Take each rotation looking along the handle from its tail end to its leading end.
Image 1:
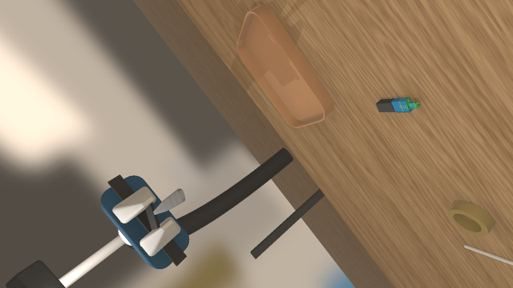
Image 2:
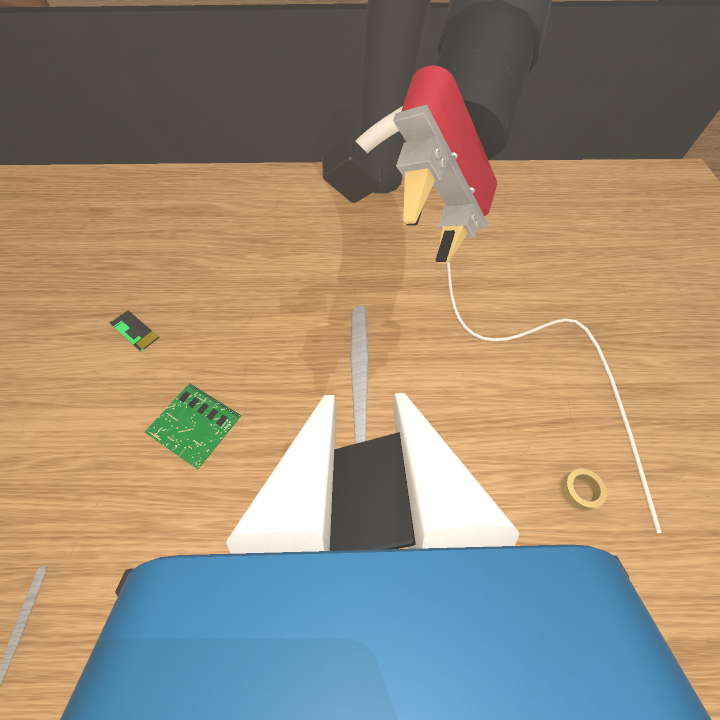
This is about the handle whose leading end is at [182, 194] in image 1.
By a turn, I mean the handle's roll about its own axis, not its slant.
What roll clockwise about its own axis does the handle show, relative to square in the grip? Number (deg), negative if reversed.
-20
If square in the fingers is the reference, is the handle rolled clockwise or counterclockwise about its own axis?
counterclockwise
